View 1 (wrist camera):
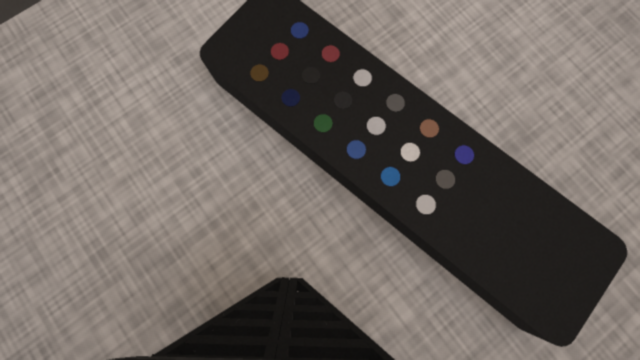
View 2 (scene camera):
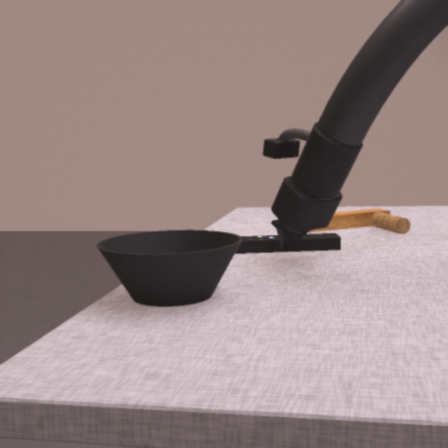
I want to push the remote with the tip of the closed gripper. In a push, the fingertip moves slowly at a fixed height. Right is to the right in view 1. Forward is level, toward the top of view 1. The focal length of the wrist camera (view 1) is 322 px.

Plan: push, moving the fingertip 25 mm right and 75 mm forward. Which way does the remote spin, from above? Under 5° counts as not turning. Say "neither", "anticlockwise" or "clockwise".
clockwise
